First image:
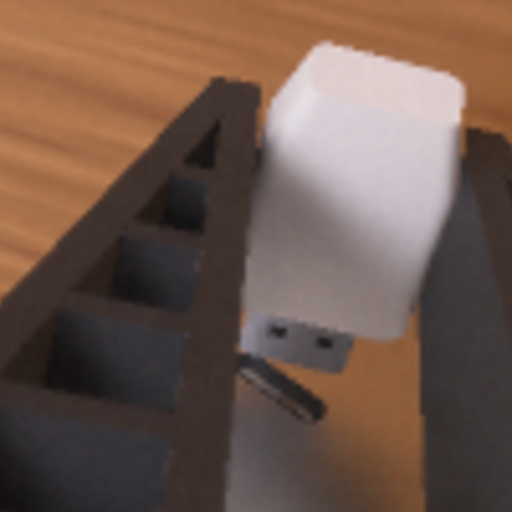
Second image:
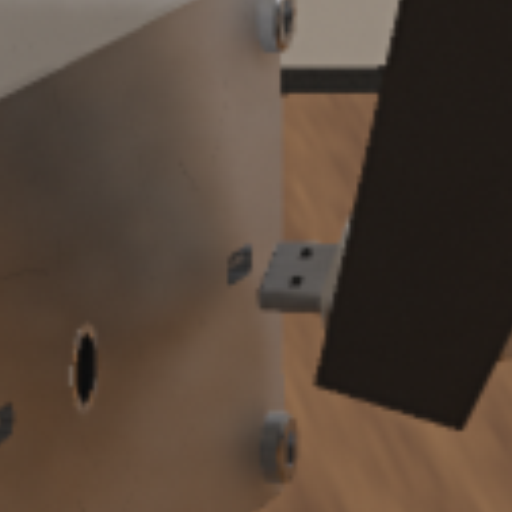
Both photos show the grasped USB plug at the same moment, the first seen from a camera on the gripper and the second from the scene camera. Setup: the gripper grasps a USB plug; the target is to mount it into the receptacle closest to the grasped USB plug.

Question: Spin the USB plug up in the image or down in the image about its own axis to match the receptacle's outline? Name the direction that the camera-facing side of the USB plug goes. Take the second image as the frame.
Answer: up
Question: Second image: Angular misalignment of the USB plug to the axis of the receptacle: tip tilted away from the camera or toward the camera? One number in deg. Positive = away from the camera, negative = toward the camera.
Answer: 2
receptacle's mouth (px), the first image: [278, 386]
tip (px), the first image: [292, 355]
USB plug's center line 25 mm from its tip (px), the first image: [375, 115]
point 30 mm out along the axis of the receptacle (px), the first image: [365, 89]
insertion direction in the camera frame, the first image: [-0.22, 0.78, 0.58]
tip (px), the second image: [269, 275]
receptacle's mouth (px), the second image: [239, 264]
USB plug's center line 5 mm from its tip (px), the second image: [321, 278]
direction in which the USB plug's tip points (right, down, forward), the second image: [-0.95, -0.01, 0.31]
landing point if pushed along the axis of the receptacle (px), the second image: [240, 274]
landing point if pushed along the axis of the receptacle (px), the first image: [284, 380]
